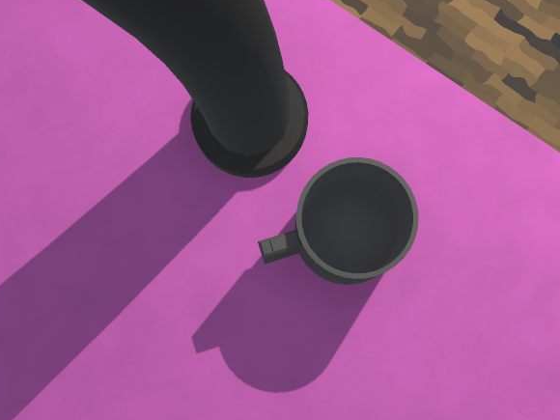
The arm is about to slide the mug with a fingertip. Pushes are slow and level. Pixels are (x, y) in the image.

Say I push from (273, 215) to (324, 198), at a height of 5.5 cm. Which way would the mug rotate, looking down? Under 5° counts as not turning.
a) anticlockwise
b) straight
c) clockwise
c
